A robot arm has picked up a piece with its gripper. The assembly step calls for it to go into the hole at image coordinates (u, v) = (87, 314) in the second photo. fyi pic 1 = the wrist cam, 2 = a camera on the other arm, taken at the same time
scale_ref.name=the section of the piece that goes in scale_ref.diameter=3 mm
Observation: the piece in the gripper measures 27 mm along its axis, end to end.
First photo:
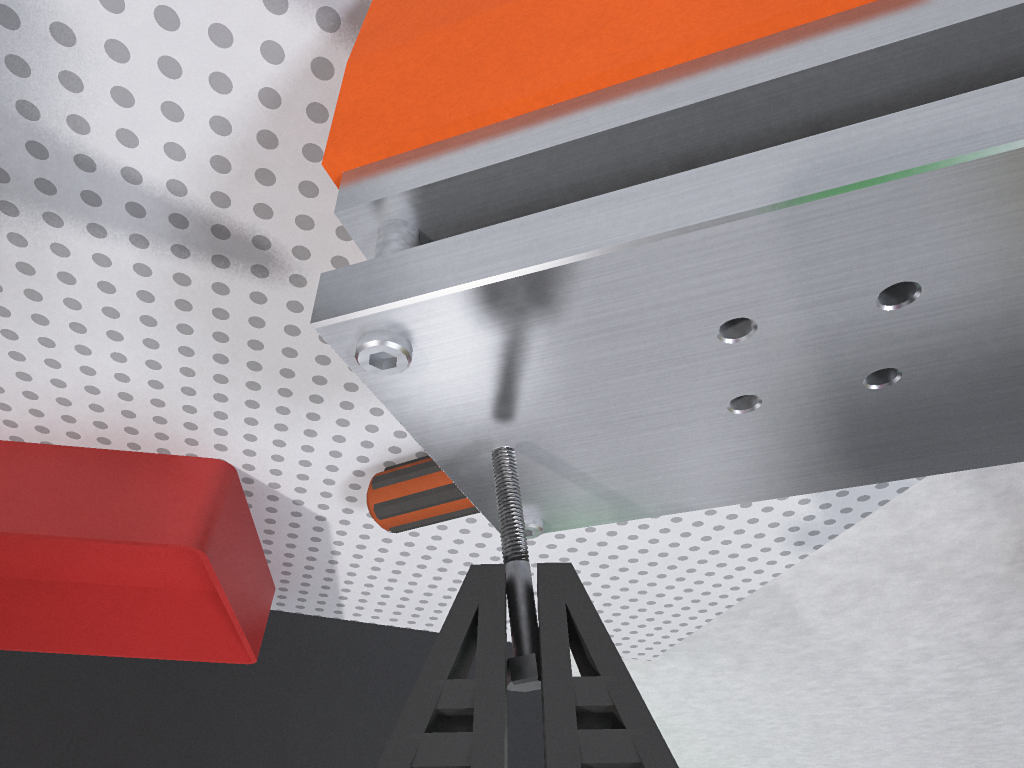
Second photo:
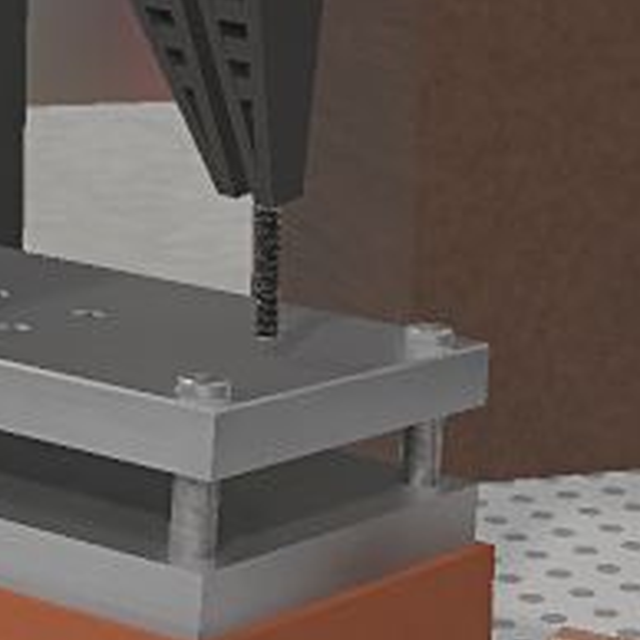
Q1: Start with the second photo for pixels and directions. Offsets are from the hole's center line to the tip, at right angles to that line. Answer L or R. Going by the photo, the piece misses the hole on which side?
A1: R
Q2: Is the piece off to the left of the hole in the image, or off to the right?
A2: It's off to the right.
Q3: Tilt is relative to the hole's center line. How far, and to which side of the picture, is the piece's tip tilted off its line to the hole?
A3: 3° to the right
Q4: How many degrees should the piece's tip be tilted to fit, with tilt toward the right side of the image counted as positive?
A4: -3°
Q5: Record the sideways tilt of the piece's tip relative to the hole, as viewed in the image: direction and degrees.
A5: Right, 3°
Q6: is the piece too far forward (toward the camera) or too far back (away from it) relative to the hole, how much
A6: too far forward, 20.0 mm
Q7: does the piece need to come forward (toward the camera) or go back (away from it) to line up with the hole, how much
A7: back, 20.0 mm
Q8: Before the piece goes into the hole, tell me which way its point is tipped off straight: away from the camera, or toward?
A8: Toward
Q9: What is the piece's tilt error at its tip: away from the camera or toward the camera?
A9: The tip is off by 4° toward the camera.
